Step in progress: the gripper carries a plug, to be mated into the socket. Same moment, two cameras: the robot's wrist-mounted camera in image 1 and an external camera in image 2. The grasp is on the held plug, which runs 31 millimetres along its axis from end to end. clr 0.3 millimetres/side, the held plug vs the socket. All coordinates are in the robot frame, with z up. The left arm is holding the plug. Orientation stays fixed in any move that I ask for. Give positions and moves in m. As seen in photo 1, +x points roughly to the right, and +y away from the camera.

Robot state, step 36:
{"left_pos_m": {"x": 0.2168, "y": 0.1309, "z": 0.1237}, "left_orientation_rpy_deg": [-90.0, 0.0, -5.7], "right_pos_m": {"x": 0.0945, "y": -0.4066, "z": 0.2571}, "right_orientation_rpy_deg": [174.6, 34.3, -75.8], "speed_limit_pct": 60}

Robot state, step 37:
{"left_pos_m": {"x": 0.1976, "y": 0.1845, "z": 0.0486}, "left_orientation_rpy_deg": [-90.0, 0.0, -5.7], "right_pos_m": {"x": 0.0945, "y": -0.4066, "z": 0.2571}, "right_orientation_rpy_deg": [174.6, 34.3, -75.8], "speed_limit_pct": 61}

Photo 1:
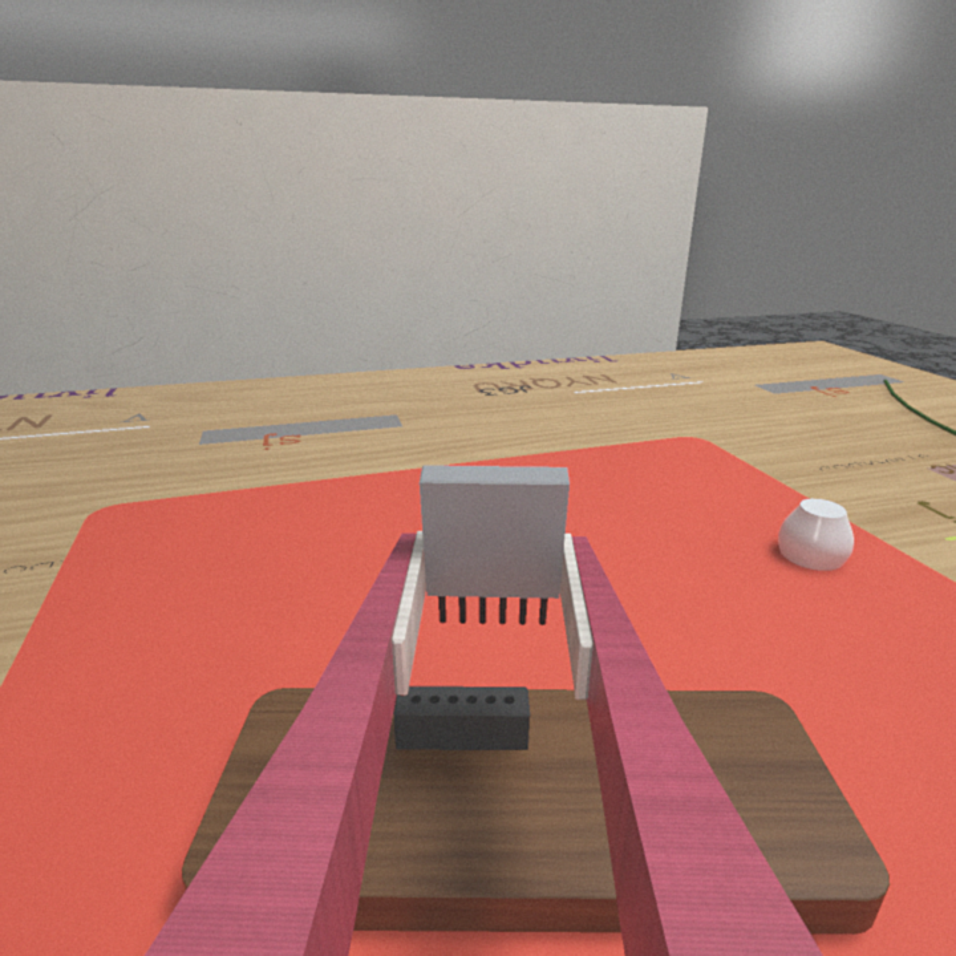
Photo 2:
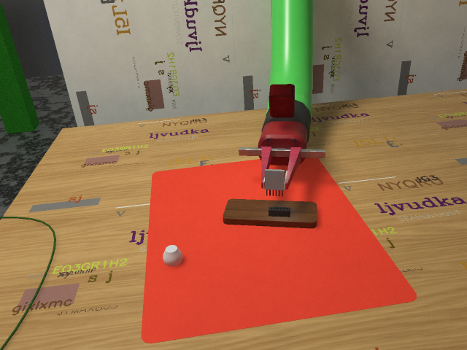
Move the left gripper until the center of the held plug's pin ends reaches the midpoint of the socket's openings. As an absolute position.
{"x": 0.1922, "y": 0.1846, "z": 0.0311}
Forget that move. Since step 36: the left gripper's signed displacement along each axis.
{"x": -0.0192, "y": 0.0536, "z": -0.0751}
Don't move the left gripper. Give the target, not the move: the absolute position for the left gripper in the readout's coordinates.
{"x": 0.1976, "y": 0.1845, "z": 0.0486}
